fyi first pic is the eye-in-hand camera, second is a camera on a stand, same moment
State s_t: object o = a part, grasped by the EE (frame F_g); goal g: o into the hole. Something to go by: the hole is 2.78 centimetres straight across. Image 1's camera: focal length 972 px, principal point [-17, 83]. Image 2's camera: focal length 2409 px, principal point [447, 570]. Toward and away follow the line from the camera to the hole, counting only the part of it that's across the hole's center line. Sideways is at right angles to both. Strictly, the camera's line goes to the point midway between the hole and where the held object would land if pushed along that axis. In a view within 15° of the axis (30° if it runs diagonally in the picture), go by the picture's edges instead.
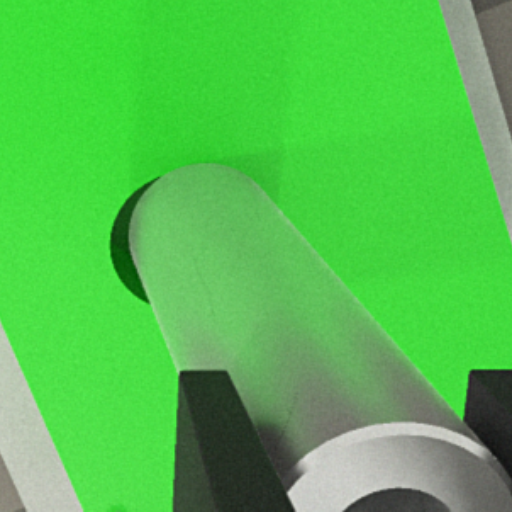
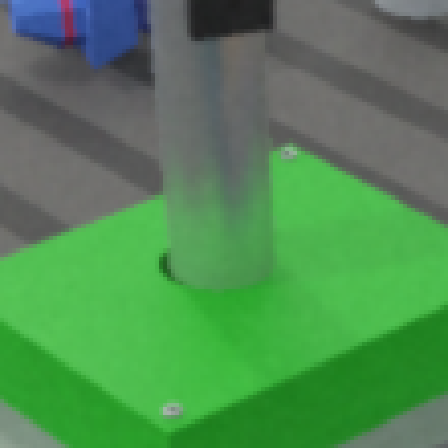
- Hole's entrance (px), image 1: [183, 242]
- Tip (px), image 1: [202, 233]
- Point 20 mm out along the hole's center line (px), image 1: [207, 288]
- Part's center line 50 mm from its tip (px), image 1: [284, 370]
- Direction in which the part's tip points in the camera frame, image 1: [-0.01, -0.22, 0.97]
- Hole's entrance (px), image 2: [212, 261]
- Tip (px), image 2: [223, 263]
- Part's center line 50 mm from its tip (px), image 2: [210, 84]
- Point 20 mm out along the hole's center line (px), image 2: [207, 192]
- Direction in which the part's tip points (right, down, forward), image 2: [0.00, 0.80, 0.60]
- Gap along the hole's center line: 0.6 mm
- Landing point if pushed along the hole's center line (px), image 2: [223, 265]
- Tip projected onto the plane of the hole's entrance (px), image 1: [201, 232]
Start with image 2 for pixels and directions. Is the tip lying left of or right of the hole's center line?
Right
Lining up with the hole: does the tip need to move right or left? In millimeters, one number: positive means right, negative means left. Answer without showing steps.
-2.8
